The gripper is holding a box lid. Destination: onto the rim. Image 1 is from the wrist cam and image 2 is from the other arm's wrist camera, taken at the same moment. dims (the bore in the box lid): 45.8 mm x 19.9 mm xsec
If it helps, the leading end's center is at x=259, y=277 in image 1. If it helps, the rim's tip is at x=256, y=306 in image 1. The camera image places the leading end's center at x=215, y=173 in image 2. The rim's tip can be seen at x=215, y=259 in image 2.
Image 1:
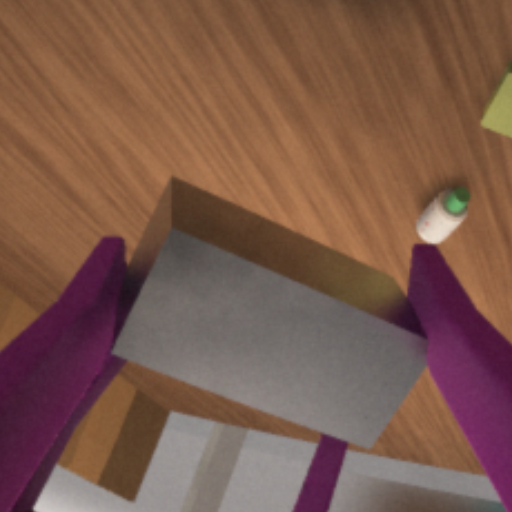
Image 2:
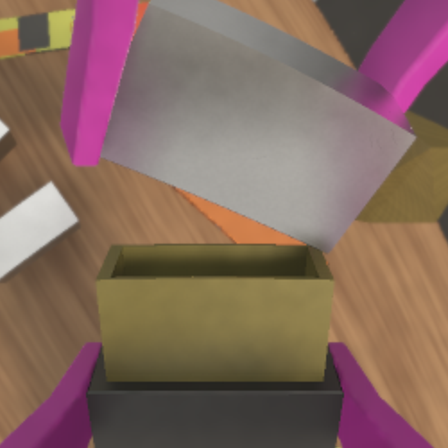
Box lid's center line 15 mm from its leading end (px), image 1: x=269, y=311
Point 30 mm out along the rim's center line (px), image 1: x=229, y=307
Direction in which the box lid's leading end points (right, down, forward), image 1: [-0.10, -0.41, 0.91]
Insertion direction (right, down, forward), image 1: [0.18, 0.02, 0.98]
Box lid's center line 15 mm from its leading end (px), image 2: x=250, y=112
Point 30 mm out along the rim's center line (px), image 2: x=215, y=108
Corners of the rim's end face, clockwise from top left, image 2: x=111, y=245, x=318, y=245, x=334, y=280, x=95, y=280
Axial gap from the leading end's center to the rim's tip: 16 mm
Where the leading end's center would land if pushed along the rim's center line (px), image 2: x=215, y=248
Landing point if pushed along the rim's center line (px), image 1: x=271, y=280

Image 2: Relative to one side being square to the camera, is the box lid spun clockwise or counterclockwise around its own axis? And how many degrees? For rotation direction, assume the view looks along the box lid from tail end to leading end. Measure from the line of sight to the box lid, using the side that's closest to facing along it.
11° counterclockwise

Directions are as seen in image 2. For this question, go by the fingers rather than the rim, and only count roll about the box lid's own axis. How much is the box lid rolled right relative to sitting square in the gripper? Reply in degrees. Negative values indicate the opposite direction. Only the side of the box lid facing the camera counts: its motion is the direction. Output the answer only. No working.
-27

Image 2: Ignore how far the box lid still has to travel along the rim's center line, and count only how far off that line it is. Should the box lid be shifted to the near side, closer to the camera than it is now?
Yes

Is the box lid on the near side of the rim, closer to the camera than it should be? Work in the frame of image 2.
No

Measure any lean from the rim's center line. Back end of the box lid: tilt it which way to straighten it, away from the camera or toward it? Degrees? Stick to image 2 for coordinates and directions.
Away from the camera, 16°

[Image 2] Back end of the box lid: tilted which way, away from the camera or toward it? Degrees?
Toward the camera, 16°

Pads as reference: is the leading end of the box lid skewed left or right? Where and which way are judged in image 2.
Left
